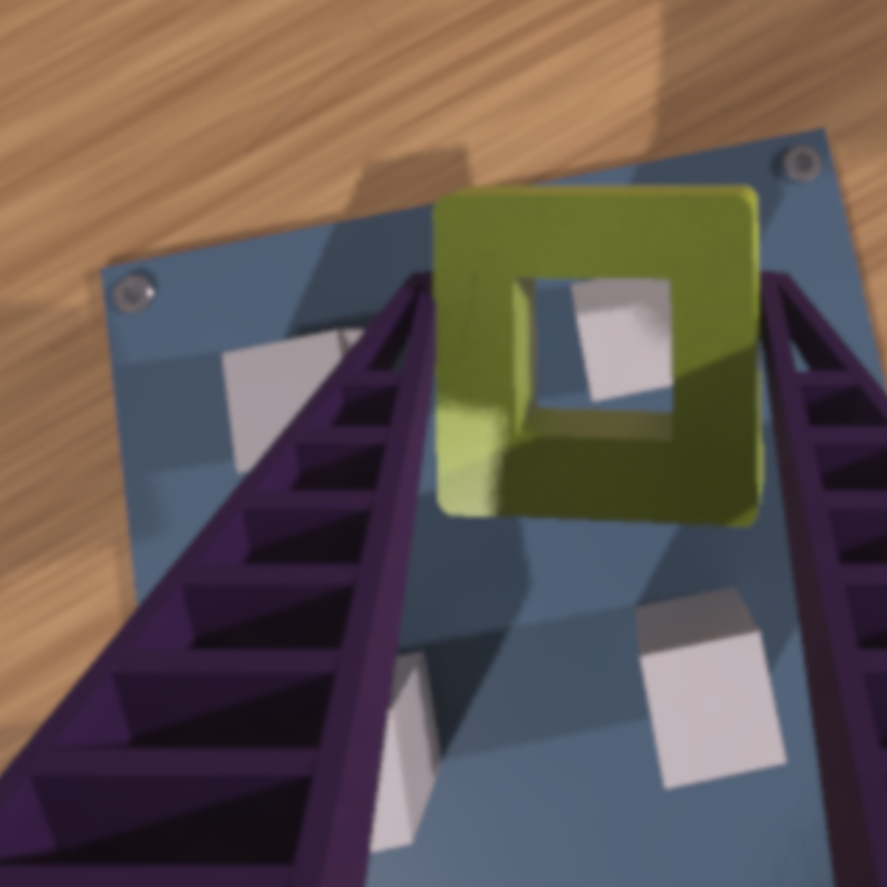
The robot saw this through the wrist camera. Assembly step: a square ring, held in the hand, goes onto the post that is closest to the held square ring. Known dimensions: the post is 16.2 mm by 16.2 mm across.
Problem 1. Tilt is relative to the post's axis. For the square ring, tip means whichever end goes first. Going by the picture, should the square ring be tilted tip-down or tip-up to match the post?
tip-down
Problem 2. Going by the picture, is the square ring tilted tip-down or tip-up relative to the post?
tip-up
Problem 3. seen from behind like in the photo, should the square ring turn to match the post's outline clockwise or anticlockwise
anticlockwise
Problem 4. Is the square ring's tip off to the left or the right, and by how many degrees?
The right, 10°
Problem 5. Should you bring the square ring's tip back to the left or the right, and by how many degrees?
The left, 10°
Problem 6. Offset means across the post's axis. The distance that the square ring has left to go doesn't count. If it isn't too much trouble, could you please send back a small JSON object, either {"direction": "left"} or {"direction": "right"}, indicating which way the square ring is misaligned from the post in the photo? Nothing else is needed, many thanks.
{"direction": "left"}
